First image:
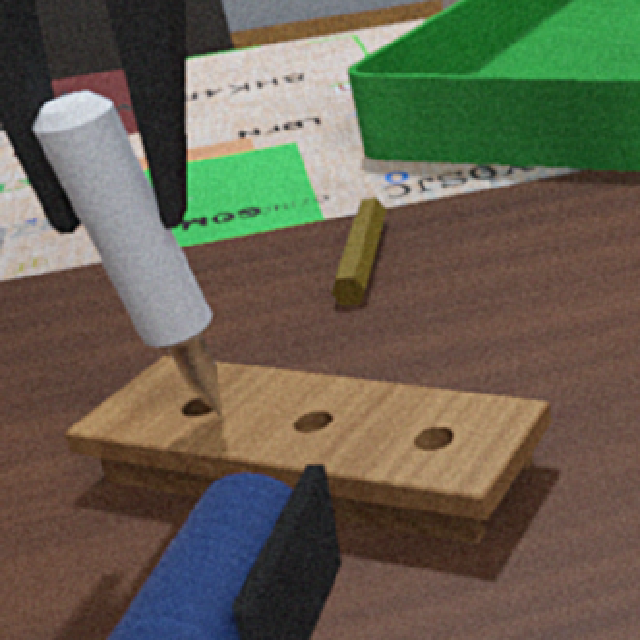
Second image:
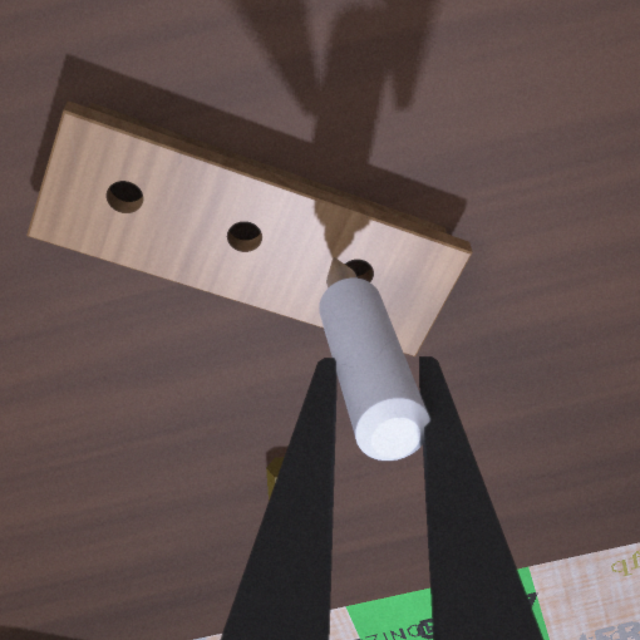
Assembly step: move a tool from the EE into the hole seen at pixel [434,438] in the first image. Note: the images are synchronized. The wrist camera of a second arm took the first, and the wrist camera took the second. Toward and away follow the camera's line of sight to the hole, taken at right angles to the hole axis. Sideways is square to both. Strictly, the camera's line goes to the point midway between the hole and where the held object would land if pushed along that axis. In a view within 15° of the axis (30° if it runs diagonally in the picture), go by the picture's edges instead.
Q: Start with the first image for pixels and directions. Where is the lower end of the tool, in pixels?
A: x=220, y=413
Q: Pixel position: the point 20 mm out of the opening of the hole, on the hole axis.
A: x=413, y=331
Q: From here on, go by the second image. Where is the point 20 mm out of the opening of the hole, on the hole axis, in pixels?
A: x=110, y=253
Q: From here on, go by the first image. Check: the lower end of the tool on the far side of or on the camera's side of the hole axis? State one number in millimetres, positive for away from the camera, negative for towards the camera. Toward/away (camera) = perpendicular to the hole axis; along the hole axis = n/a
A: +24.4
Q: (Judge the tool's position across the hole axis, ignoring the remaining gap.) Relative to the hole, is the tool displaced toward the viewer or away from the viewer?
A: Away from the viewer
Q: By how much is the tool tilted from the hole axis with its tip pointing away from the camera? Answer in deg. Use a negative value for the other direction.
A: +1.7
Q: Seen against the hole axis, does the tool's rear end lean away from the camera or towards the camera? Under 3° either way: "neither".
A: neither
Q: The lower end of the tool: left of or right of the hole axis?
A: Left
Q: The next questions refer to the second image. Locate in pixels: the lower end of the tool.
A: x=334, y=259
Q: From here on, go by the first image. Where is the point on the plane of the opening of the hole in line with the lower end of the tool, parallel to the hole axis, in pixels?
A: x=220, y=414
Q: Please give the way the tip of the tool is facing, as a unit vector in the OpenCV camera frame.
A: [0.19, 0.81, 0.55]
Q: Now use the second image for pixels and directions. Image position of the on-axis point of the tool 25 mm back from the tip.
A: x=357, y=325
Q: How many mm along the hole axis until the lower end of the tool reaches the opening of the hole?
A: 0.2 mm
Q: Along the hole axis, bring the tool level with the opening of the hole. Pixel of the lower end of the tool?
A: x=334, y=258
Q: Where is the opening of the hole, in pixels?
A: x=124, y=197
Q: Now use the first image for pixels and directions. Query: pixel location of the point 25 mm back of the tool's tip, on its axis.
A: x=160, y=292
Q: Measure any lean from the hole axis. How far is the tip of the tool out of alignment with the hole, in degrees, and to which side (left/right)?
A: 7.4 degrees, right
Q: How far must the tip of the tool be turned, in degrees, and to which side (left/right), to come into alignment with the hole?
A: 7.4 degrees, left
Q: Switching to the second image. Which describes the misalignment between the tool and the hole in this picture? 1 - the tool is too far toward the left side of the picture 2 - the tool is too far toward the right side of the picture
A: 2
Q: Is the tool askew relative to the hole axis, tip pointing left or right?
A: Left
